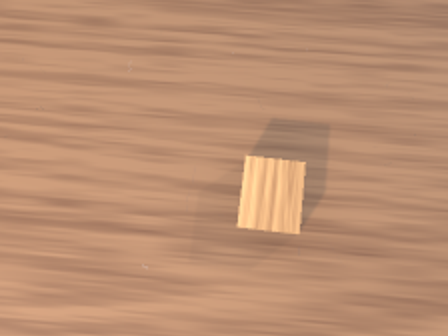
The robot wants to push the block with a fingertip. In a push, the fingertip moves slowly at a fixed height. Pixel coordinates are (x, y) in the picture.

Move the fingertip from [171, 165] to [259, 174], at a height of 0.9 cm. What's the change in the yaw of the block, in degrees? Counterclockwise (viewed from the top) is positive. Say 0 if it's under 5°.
-25
